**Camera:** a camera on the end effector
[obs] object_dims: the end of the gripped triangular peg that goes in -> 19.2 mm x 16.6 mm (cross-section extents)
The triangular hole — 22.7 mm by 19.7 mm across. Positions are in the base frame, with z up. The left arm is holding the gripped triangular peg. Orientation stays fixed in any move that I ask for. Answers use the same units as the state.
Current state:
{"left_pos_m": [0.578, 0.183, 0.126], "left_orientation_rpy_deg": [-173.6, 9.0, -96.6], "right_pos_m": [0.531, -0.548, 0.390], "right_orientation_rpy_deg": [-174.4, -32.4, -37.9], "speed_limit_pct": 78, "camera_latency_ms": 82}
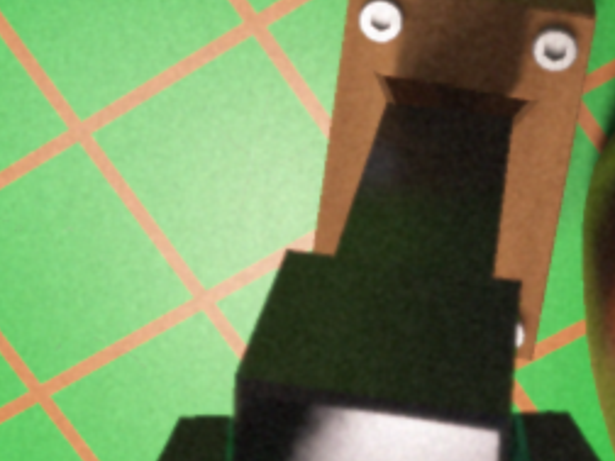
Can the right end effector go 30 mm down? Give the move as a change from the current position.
[0.000, 0.000, -0.030]
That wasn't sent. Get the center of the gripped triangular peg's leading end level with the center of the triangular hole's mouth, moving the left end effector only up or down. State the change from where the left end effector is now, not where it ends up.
[0.000, 0.000, -0.003]
